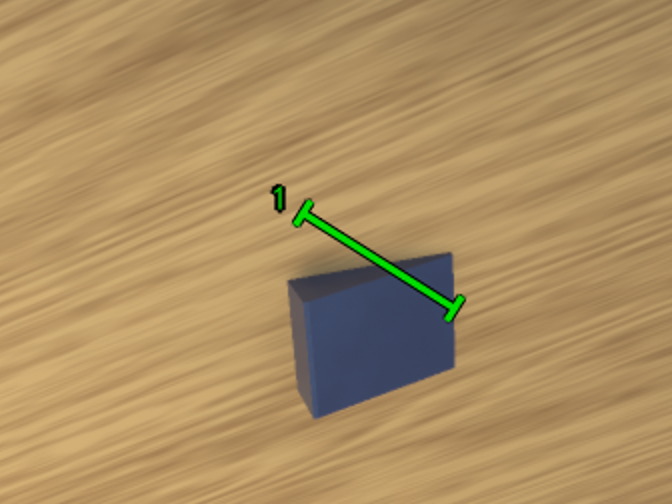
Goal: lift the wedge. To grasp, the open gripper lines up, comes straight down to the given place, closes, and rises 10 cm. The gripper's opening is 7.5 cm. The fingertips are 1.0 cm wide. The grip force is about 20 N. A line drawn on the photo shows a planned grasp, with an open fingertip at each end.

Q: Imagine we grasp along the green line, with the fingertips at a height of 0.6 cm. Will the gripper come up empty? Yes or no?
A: Yes
